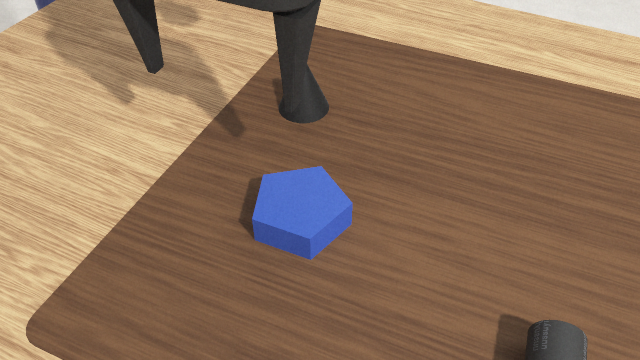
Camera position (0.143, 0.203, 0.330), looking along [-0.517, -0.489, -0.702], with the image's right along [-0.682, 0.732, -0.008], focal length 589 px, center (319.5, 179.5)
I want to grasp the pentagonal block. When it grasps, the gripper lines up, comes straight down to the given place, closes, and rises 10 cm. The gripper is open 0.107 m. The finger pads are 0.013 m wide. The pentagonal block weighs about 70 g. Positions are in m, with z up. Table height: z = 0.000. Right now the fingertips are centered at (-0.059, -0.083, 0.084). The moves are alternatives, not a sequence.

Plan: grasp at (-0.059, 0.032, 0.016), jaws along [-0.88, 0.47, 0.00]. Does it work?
No

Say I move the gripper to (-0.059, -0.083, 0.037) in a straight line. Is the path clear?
Yes.

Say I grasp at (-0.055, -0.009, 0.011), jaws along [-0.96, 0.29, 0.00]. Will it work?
Yes

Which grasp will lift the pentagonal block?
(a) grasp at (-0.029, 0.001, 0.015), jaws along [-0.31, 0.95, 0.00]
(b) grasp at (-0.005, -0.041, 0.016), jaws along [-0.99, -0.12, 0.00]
(a)

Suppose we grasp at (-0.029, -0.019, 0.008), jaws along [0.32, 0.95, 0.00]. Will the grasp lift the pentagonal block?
No

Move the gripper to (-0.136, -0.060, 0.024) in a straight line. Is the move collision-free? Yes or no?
Yes

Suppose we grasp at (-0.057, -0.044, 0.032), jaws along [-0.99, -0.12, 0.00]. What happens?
The fingers miss it, and close on air.

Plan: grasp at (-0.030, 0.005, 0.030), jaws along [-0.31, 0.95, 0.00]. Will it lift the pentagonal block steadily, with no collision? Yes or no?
No

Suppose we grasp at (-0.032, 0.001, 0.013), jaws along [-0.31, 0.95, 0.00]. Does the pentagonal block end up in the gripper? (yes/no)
yes

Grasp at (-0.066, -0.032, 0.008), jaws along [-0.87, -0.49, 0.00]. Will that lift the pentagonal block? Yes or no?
Yes

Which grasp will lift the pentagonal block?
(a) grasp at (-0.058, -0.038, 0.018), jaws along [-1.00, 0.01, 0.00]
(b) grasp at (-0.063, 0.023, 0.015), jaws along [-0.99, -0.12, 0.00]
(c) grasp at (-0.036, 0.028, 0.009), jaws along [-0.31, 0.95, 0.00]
(b)
